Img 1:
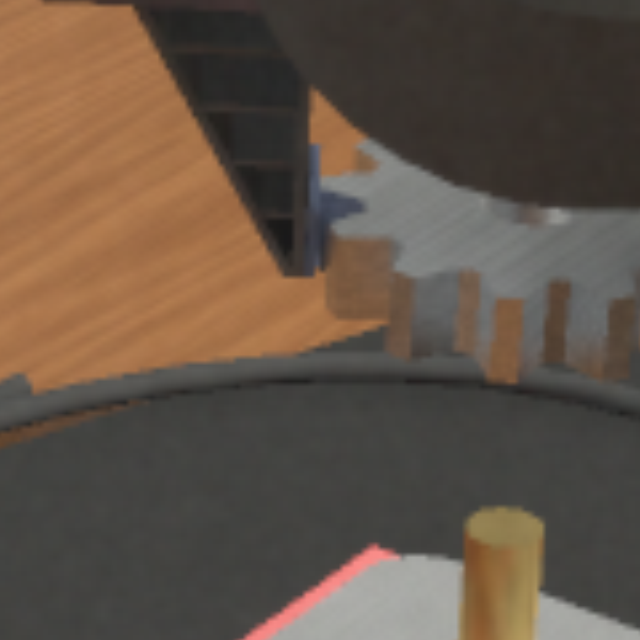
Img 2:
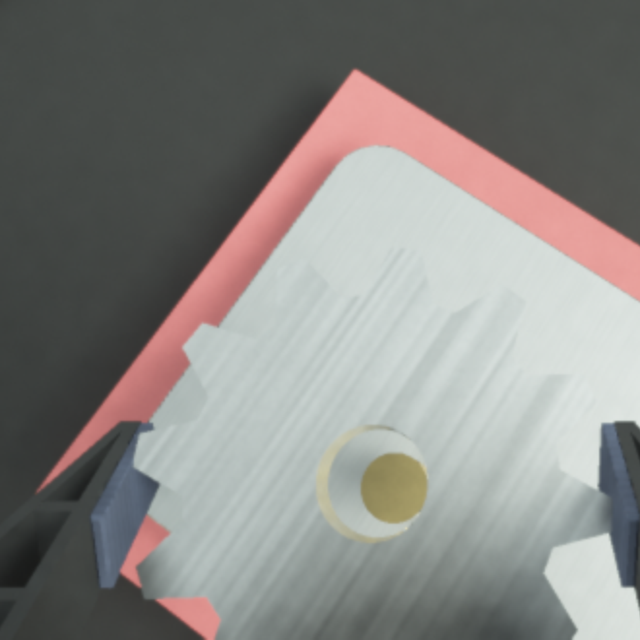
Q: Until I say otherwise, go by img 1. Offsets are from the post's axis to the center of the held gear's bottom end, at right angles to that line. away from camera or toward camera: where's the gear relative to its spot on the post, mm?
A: away from camera, 0.8 mm

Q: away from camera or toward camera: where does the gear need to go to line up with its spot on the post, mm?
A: toward camera, 0.8 mm
